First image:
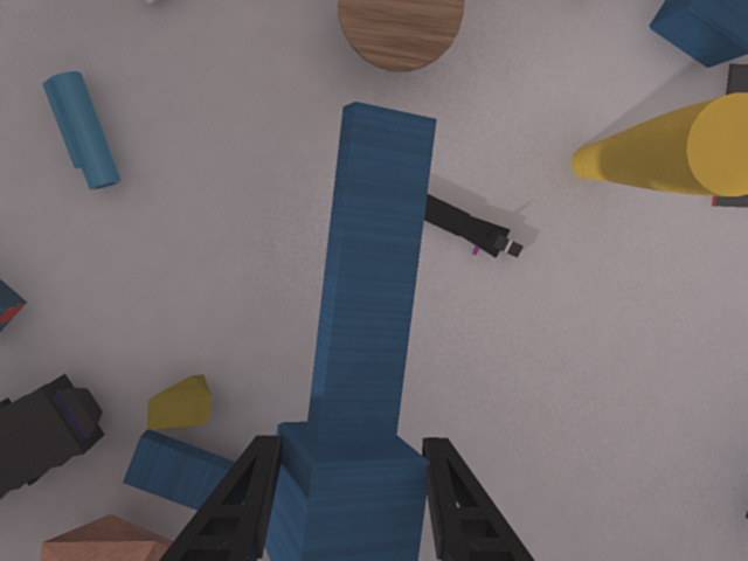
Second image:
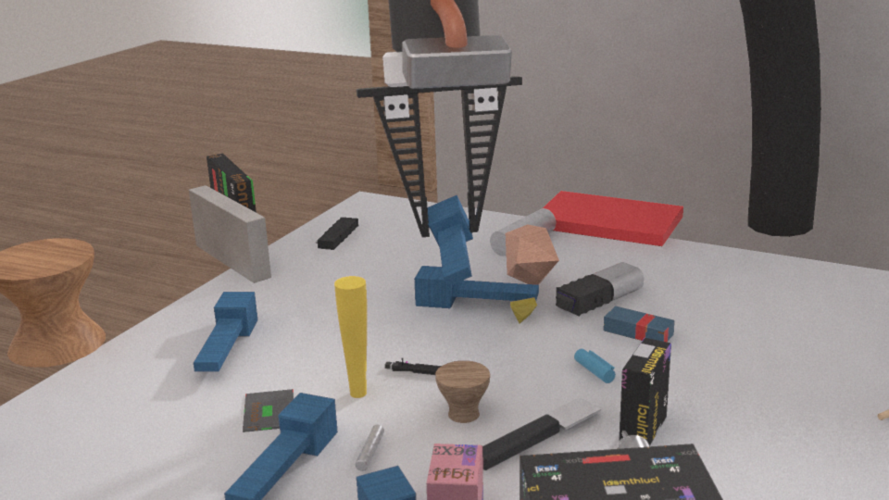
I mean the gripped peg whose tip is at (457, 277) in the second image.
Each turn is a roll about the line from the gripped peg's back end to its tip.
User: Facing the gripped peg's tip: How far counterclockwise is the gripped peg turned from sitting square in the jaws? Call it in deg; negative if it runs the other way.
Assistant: 22
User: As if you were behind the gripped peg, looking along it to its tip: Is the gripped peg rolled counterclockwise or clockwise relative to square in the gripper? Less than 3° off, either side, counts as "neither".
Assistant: clockwise
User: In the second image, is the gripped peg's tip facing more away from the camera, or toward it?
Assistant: toward
